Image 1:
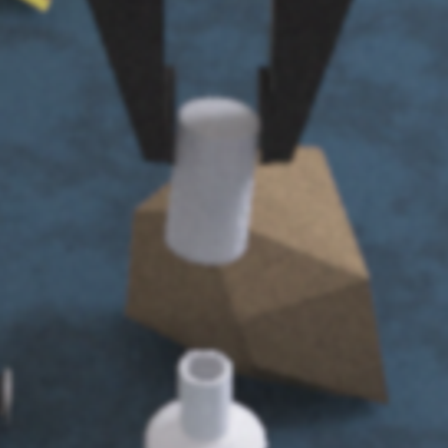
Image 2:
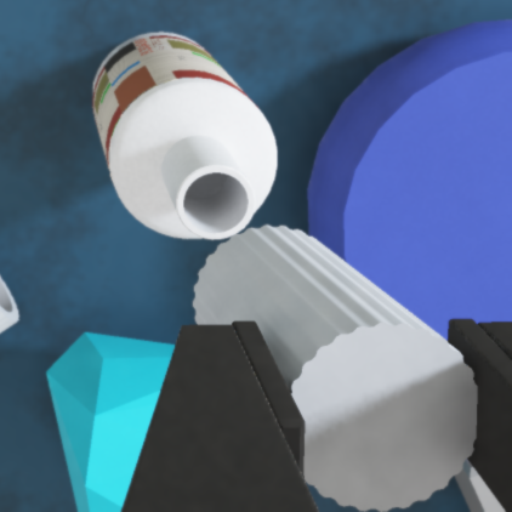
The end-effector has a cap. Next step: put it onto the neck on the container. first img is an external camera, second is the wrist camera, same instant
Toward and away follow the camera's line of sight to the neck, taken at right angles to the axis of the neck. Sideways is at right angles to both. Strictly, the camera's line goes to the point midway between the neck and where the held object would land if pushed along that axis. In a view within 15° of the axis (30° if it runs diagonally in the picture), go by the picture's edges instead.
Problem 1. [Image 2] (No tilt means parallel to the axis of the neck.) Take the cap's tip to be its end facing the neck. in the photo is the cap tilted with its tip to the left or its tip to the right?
left
